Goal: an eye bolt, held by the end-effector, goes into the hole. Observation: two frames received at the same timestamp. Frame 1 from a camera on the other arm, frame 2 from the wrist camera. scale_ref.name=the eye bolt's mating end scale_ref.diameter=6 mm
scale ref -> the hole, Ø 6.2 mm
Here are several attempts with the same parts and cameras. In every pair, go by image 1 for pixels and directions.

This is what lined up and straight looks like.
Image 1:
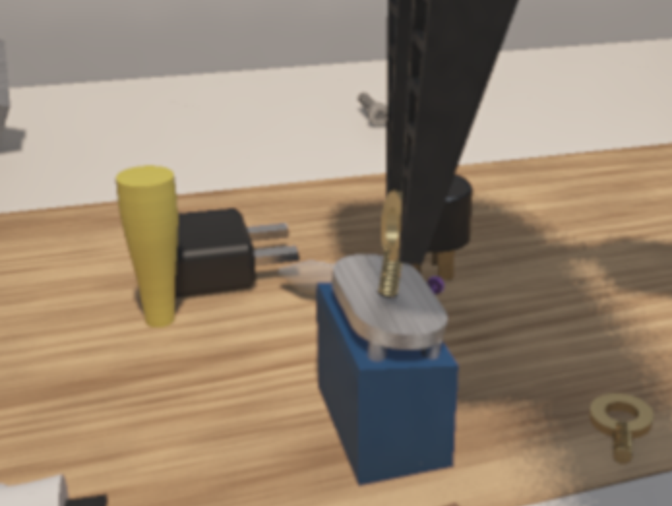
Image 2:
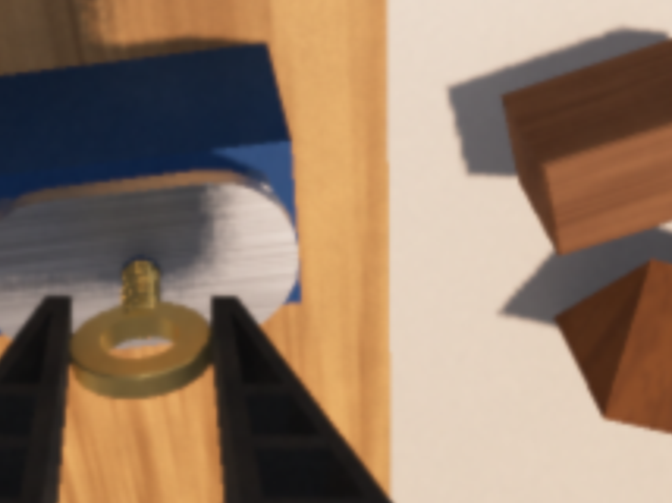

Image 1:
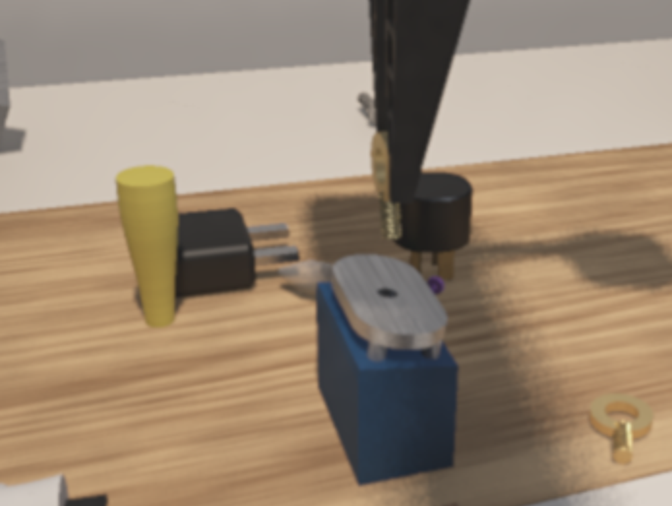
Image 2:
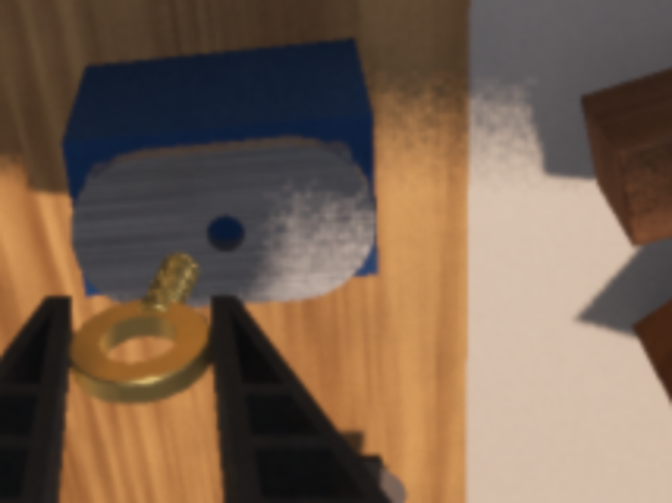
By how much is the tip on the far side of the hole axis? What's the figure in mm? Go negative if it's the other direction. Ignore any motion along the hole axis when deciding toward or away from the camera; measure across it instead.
6
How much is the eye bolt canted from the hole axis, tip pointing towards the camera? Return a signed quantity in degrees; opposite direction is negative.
10
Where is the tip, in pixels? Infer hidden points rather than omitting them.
[391, 236]
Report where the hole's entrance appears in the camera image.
[387, 293]
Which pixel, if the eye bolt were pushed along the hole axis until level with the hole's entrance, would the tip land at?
[384, 282]
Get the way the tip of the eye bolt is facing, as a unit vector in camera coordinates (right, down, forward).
[0.05, 0.97, 0.23]

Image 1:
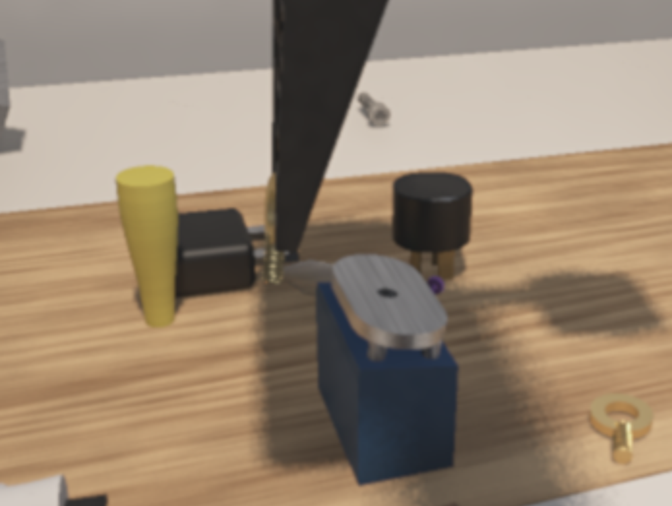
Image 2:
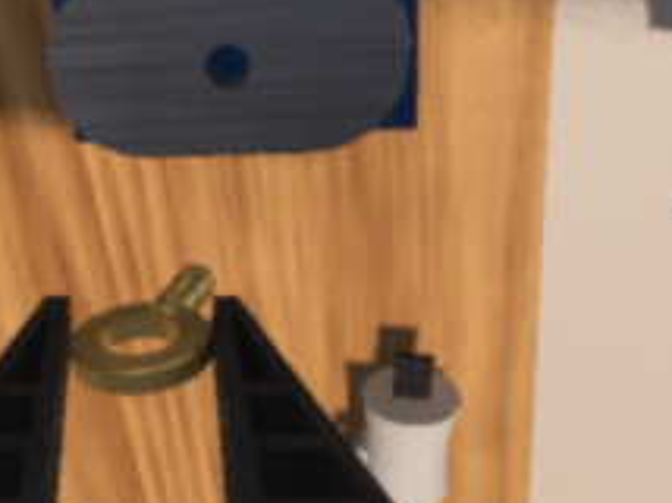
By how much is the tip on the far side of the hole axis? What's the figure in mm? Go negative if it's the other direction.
-3
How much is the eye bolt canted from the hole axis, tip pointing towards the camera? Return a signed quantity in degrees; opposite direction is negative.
12
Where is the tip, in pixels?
[272, 280]
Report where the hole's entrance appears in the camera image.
[387, 293]
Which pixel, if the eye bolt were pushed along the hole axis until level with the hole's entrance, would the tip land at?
[271, 282]
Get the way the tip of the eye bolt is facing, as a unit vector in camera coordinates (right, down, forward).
[-0.11, 0.98, 0.18]

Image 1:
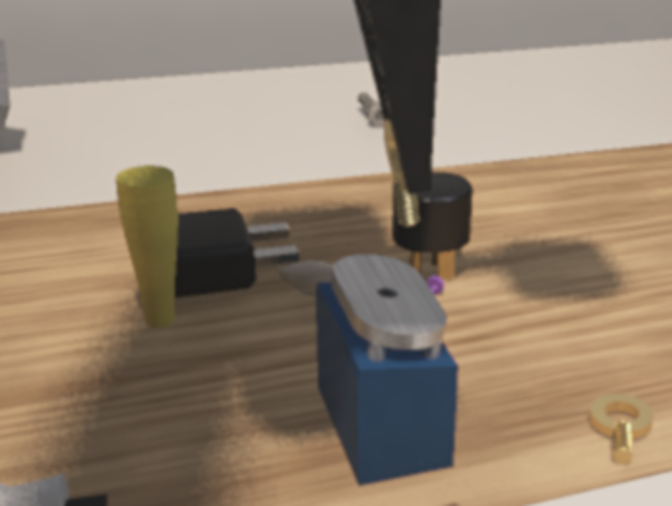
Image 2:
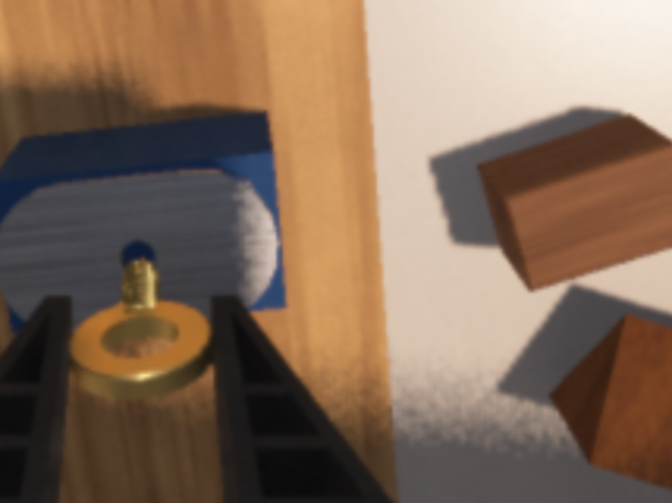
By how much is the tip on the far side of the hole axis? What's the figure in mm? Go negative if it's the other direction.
-2
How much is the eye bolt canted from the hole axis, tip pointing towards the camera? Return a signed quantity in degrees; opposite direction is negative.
-9
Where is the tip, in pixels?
[408, 220]
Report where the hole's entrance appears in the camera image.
[387, 293]
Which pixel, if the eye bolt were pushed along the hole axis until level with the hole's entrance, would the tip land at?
[396, 297]
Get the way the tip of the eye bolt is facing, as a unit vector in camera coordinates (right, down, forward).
[0.08, 0.85, 0.52]

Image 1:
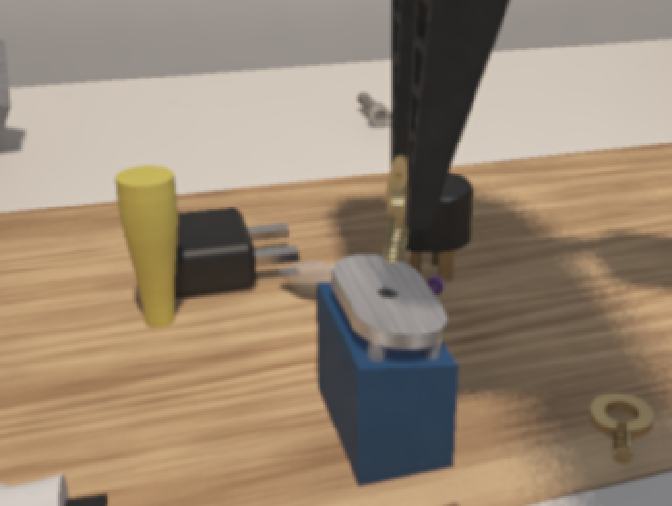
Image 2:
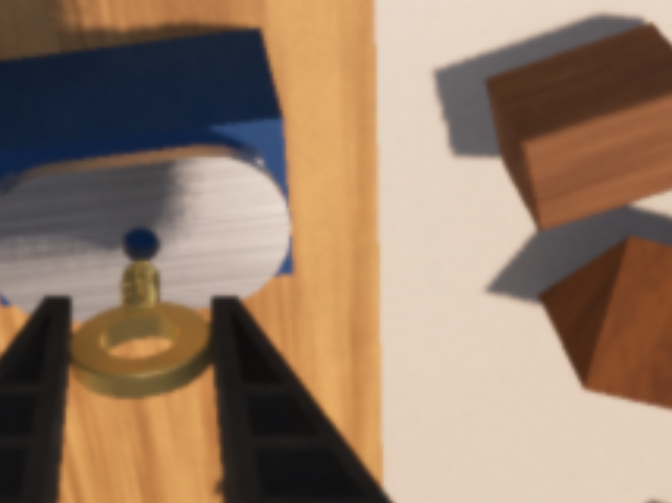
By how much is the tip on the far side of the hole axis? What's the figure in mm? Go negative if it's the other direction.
0
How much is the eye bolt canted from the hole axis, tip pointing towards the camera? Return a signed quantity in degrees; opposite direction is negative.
0
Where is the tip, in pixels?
[393, 258]
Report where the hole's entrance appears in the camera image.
[387, 293]
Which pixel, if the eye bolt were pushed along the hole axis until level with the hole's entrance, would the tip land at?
[387, 293]
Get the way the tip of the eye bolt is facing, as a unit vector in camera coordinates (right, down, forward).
[-0.18, 0.91, 0.38]
